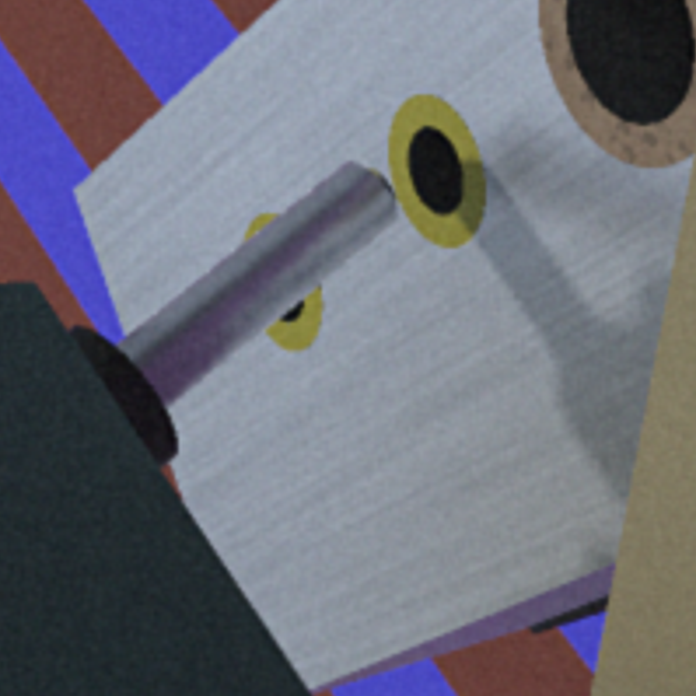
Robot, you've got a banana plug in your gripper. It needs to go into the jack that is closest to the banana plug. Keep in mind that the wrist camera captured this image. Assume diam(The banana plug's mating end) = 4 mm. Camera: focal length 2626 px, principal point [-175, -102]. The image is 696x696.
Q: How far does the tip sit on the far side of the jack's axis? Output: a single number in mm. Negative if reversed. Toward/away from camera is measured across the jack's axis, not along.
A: -0.5

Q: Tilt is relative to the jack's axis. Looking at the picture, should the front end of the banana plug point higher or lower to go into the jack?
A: lower

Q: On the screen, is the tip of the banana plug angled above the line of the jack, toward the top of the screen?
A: Yes
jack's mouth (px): [436, 170]
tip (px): [376, 187]
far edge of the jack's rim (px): [410, 176]
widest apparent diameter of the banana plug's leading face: 55 px
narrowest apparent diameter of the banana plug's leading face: 25 px
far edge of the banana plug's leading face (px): [363, 189]
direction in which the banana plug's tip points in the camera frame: [0.77, -0.52, 0.36]
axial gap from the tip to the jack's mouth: 4.2 mm
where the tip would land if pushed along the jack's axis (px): [442, 172]
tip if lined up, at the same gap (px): [370, 185]
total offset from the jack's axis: 0.5 mm
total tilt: 23°
